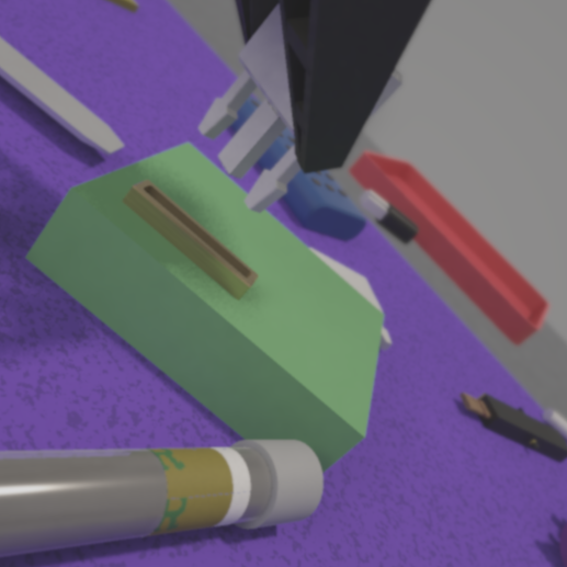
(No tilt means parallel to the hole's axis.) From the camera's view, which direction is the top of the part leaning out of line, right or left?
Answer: Right
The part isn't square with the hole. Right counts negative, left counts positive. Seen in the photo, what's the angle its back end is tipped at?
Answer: -2°
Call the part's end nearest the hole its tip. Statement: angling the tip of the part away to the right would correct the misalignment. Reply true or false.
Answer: true
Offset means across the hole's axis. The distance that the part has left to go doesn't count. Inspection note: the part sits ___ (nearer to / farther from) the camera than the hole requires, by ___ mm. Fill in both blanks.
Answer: Farther from, 3.2 mm
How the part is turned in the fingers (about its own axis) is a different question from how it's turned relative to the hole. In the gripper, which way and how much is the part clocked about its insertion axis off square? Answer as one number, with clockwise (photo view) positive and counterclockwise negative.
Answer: -17°
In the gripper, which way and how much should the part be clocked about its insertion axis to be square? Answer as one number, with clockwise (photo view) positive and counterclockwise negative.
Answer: 17°
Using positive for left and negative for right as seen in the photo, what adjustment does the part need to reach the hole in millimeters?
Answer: -3.5 mm
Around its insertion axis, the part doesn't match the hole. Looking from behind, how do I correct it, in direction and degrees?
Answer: Counter-clockwise by 37°
